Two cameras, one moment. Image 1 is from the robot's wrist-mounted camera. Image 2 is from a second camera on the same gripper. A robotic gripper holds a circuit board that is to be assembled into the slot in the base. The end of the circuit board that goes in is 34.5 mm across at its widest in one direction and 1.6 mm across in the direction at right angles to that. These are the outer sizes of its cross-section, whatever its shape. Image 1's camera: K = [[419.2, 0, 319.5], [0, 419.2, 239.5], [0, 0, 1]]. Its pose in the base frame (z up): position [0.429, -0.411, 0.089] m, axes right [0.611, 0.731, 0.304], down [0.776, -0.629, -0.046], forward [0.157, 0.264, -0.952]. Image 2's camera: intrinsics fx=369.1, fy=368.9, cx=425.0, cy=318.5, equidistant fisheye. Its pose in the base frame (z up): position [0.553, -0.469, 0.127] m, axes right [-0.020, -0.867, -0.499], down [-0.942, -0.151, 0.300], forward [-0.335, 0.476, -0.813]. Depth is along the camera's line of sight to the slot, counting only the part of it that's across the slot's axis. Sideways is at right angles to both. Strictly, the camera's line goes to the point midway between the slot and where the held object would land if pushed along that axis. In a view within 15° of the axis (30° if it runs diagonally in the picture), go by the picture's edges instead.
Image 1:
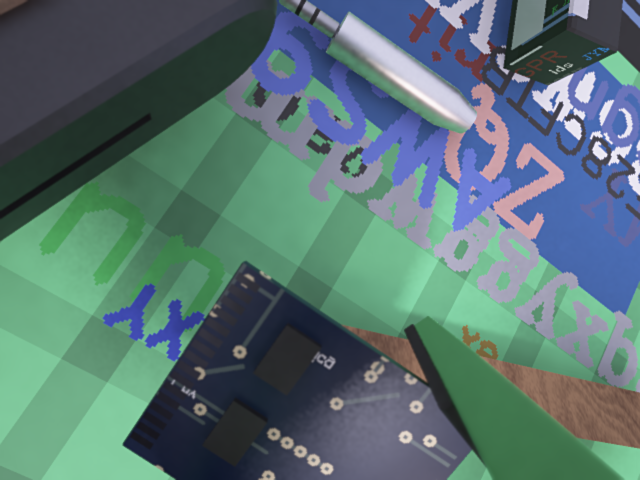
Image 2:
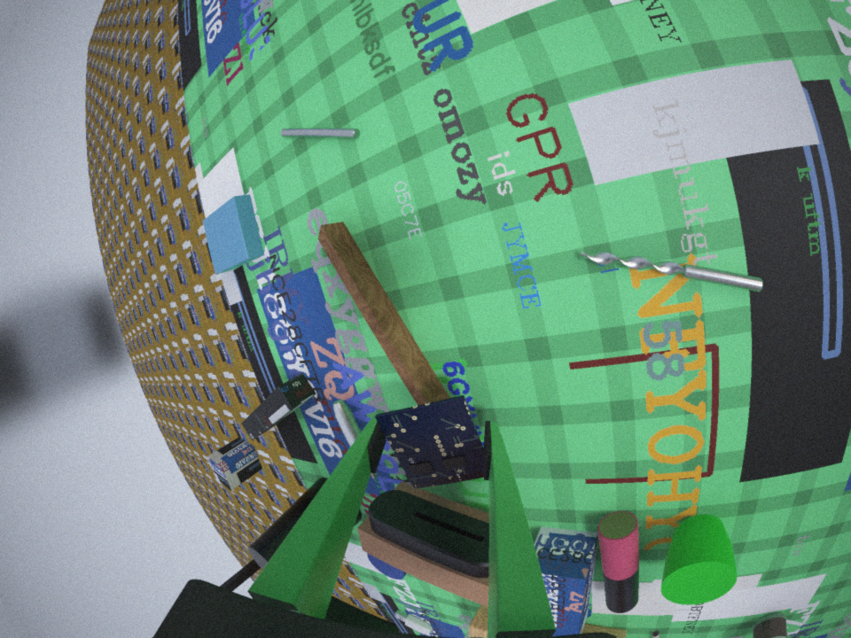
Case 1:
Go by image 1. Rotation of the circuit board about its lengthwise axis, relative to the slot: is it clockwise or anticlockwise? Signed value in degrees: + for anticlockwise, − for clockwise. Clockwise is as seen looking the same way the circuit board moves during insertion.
23
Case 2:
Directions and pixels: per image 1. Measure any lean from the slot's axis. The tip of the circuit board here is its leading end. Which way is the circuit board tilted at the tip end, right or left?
Left
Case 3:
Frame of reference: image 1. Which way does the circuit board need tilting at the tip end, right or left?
Right
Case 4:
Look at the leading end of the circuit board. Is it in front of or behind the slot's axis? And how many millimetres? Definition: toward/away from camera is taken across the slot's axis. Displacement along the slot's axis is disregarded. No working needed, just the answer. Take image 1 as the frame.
2 mm behind
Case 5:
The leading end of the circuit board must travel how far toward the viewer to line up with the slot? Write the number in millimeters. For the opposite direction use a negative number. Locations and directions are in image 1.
2
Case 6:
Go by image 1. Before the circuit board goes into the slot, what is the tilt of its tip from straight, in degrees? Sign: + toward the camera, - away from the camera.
-13°
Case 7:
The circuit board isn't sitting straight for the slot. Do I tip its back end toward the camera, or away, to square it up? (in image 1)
Away
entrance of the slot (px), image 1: (36, 191)
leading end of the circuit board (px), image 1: (181, 355)
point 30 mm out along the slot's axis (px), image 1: (187, 358)
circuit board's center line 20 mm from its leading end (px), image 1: (293, 429)
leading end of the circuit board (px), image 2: (452, 482)
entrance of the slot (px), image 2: (447, 526)
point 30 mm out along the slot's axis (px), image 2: (449, 483)
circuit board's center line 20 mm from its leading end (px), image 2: (437, 450)
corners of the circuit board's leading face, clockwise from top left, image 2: (415, 486), (492, 473), (492, 476), (414, 489)
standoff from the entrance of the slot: 29 mm
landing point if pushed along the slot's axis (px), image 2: (451, 524)
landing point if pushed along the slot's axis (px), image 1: (37, 196)
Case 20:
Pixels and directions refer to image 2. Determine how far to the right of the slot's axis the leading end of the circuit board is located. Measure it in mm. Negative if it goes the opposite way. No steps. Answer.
2
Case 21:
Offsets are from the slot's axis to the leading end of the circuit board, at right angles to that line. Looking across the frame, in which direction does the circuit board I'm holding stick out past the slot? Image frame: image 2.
To the right.
